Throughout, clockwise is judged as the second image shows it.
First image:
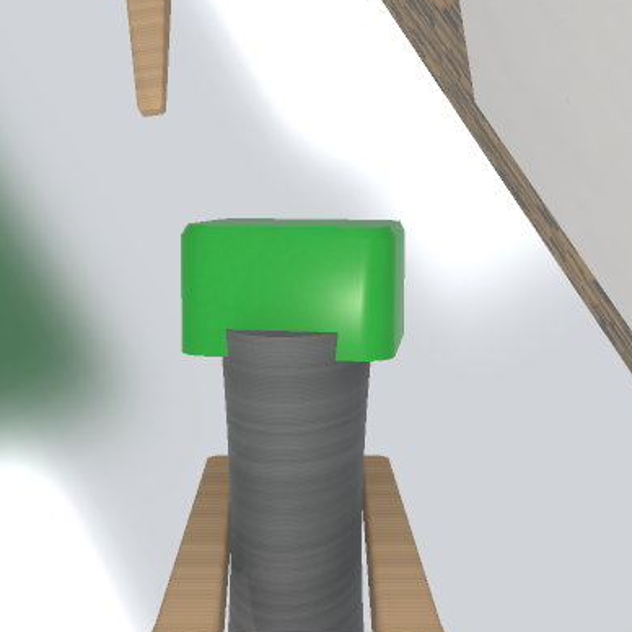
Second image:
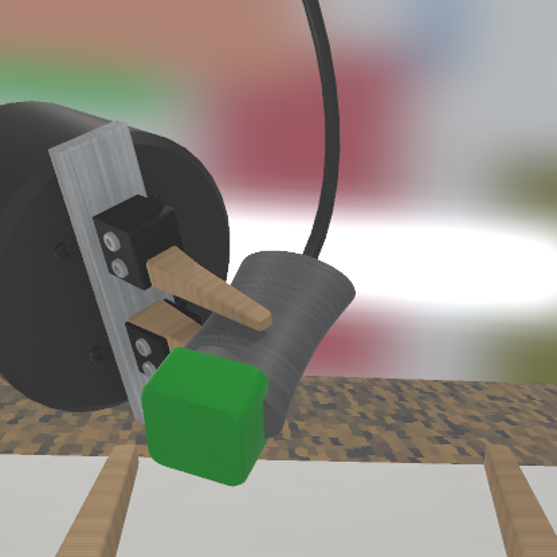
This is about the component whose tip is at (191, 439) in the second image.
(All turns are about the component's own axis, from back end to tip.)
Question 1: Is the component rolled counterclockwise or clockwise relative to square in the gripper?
Clockwise
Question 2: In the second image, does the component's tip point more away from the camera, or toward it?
Toward
